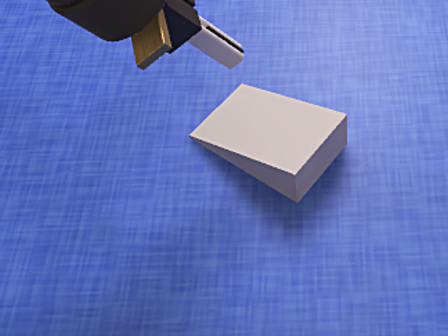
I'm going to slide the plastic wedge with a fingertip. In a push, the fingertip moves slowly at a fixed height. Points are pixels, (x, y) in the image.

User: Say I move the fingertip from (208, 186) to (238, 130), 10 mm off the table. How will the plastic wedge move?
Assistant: It slides, and turns clockwise by about 25° (seen from above).
